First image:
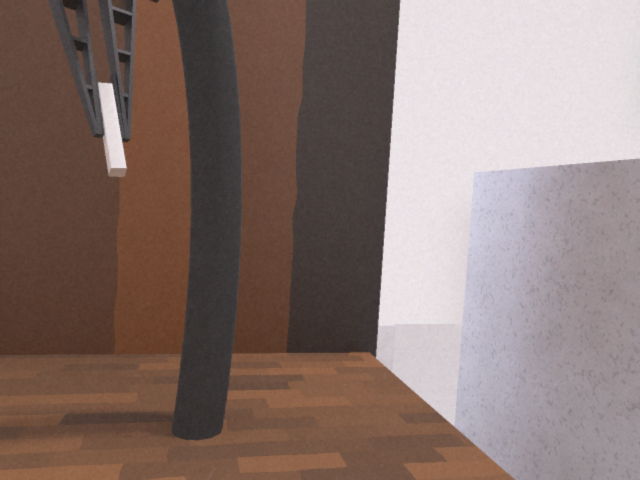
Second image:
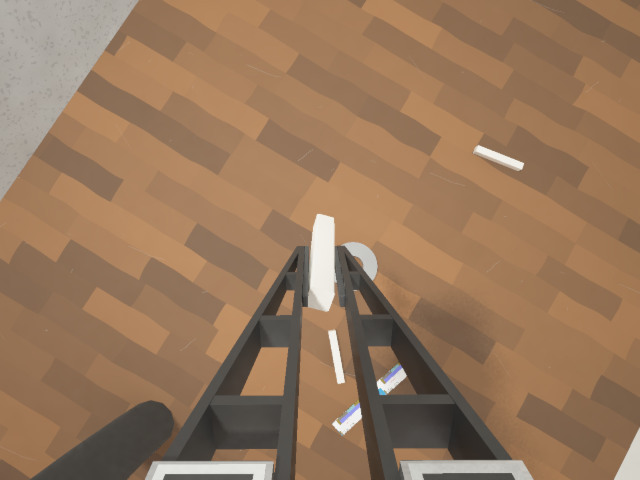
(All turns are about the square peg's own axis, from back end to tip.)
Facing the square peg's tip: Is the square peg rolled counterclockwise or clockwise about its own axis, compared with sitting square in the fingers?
counterclockwise
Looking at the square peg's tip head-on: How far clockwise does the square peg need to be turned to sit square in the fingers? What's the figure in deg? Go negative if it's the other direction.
16
